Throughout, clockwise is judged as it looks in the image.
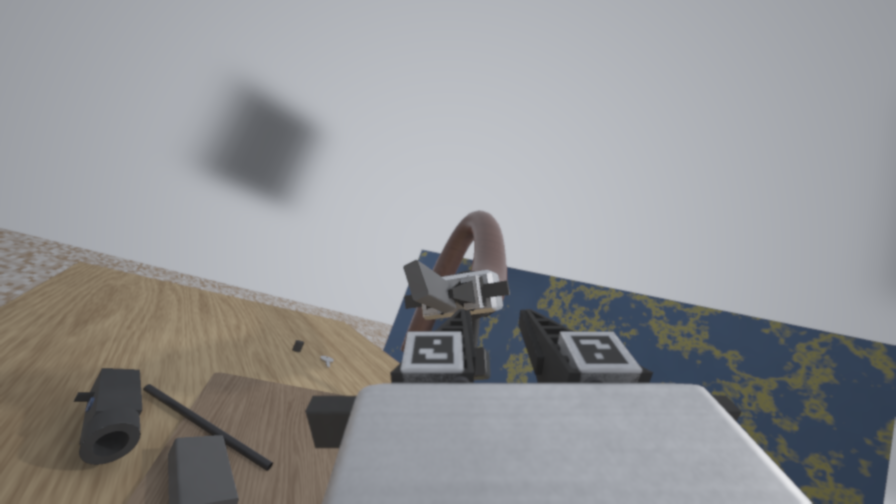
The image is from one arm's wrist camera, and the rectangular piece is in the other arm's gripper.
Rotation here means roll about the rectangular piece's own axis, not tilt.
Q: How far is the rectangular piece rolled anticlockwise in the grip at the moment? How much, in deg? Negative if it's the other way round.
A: 17
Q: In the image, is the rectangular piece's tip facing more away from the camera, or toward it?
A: toward
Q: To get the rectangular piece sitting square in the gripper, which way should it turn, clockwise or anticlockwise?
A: clockwise
